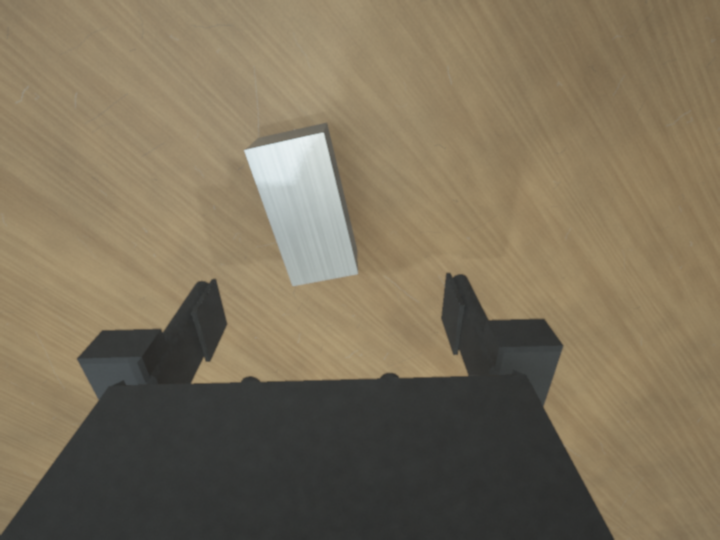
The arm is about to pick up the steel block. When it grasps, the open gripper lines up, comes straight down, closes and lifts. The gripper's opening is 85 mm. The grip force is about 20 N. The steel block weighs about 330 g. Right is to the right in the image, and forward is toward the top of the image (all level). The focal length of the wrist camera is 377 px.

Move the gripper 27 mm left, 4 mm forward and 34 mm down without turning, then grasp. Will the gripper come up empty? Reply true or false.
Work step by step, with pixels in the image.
Open fingertips: (184, 251) and (370, 246)
Their height above the table: 12 mm
Way in: clear.
The fingers overlap it by 11 mm from their tips.
Width at the pads: 31 mm
Once gripped, the pads press on it head-on.
Weight: about 330 g
Center of mass: (309, 207), 21 mm horizontally from the middle of where it's gripped
The pads can hold that.
Answer: false

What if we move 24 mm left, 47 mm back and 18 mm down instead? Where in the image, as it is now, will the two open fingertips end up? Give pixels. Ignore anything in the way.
(202, 360) and (375, 356)

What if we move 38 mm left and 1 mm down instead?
(125, 301) and (345, 295)
